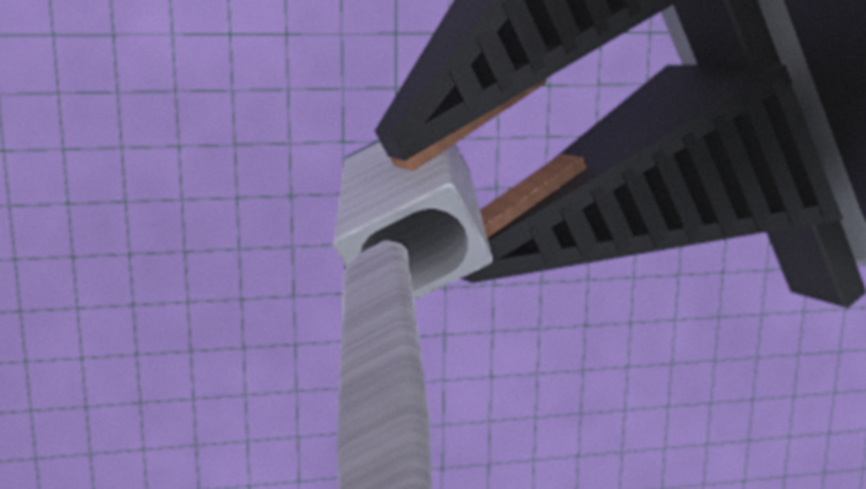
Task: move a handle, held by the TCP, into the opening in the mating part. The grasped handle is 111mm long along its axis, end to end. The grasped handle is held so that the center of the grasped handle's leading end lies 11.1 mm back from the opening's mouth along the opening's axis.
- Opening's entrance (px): [413, 252]
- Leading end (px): [375, 253]
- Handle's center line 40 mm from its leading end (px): [382, 418]
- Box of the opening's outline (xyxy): [358, 208, 468, 294]
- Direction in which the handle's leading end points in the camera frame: [-0.07, -0.31, 0.95]
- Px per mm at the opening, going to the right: 7.5
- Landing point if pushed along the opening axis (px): [376, 221]
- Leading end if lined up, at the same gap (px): [415, 287]
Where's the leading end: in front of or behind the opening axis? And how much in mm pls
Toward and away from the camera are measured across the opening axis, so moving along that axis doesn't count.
In front, 4.6 mm
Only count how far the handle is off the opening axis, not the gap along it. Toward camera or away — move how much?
4.6 mm away from the camera.
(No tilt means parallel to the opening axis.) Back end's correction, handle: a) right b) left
b
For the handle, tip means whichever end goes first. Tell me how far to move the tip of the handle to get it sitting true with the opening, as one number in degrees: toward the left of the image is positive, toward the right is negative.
-2°
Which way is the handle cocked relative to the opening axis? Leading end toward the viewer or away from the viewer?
Away
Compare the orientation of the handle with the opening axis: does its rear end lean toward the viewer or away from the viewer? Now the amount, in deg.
Toward, 3 deg
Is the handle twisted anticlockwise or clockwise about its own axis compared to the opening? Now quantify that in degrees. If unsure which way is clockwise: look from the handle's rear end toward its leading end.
Anticlockwise, 1 deg
